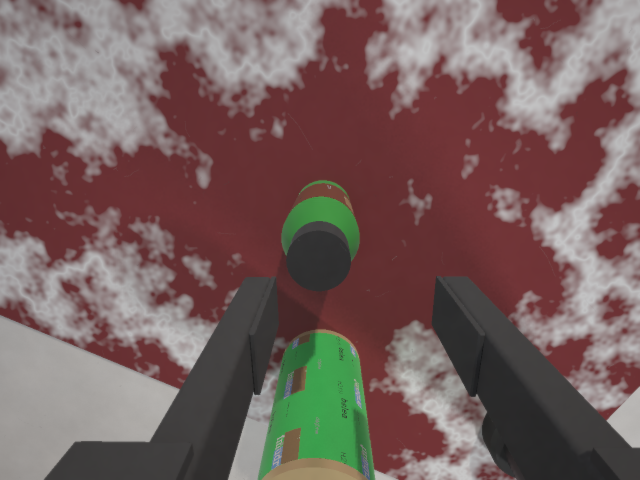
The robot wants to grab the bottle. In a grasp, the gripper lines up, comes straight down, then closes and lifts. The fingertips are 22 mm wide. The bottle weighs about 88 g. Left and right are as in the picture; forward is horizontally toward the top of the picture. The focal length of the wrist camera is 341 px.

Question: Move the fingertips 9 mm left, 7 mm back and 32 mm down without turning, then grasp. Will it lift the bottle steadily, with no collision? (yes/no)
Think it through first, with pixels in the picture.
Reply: Open fingertips: (270, 282) and (395, 282)
Their height above the table: 90 mm
Way in: clear.
The fingers overlap it by 20 mm from their tips.
They meet a corner or a slope.
That's too steep for friction to hold.
Answer: no

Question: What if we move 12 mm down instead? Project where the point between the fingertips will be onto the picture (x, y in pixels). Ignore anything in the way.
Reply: (353, 287)

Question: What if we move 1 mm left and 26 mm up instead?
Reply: (356, 336)

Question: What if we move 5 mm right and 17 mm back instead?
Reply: (365, 337)

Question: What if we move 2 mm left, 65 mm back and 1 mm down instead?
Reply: (346, 423)

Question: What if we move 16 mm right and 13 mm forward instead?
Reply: (397, 270)

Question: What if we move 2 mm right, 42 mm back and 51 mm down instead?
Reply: (350, 324)

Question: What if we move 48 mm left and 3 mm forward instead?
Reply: (236, 292)
